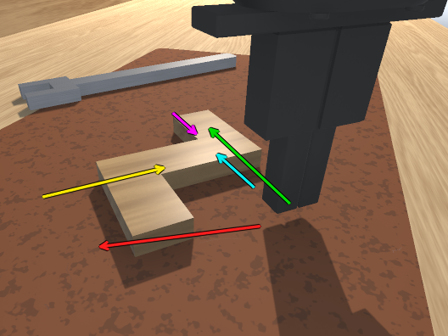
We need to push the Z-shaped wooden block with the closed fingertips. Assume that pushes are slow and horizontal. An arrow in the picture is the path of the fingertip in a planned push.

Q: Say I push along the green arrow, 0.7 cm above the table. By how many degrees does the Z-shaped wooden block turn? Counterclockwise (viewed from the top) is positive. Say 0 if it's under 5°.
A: 41
